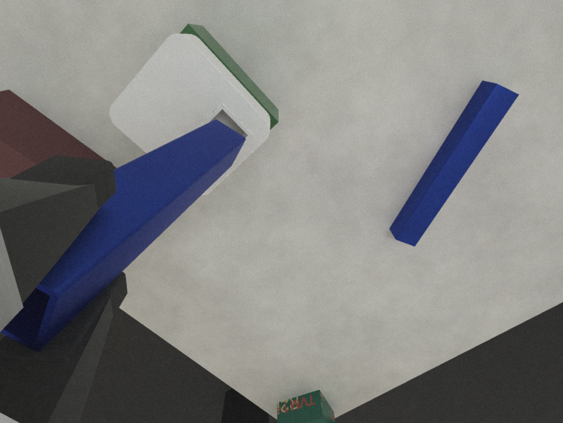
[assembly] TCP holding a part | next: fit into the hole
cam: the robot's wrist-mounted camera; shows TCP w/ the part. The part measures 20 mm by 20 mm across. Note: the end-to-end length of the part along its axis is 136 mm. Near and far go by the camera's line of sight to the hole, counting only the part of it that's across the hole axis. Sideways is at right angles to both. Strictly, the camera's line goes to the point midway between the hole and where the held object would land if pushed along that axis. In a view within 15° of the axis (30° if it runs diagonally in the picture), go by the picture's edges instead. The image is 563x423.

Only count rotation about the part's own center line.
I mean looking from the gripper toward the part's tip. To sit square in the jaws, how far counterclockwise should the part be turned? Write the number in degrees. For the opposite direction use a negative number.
23.6
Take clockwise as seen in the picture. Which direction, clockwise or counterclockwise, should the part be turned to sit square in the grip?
counterclockwise
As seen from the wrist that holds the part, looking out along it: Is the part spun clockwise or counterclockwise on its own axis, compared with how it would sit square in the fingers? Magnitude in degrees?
23.6° clockwise
